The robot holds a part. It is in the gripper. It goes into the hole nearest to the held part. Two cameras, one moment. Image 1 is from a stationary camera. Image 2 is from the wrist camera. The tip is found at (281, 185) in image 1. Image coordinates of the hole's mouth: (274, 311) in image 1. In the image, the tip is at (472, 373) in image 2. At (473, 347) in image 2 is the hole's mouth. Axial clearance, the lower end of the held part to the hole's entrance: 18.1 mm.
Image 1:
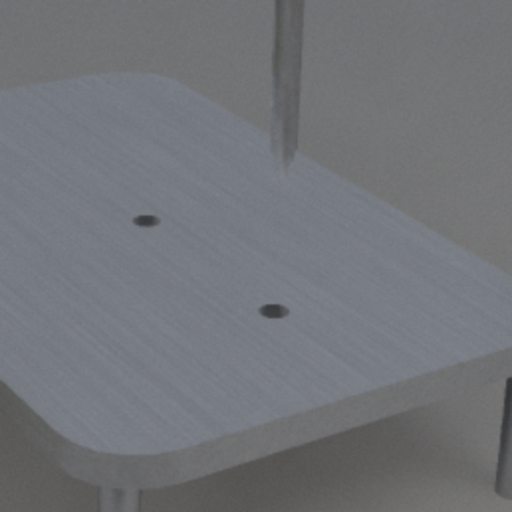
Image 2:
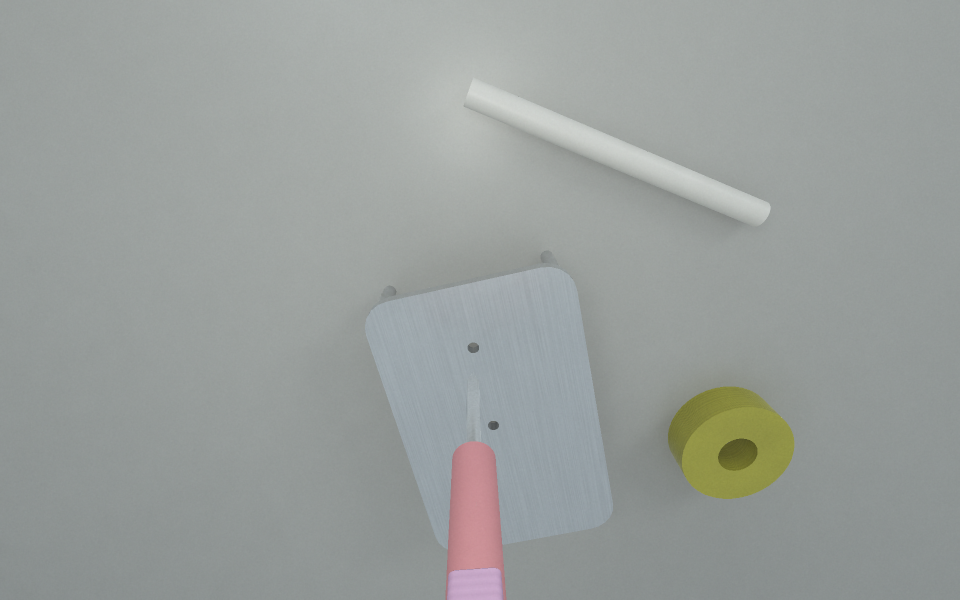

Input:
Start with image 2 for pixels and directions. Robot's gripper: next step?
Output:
It's lined up and straight, so guide it straight in.
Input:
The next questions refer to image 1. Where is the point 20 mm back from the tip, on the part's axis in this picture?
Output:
(287, 37)
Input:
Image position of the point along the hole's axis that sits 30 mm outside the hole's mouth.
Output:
(284, 98)
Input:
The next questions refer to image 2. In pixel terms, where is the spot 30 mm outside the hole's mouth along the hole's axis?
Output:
(473, 393)
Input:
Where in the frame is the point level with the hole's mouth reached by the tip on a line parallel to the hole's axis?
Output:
(472, 347)
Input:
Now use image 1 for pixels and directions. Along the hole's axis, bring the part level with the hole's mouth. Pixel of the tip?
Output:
(275, 311)
